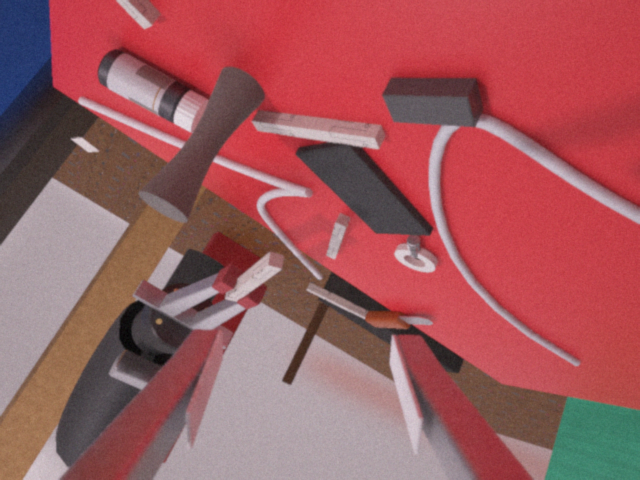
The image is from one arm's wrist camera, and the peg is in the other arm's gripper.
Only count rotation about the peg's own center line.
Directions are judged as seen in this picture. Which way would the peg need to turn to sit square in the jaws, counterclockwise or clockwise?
clockwise
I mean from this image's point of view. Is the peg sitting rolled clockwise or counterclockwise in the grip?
counterclockwise
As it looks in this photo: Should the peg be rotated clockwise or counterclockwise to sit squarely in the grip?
clockwise
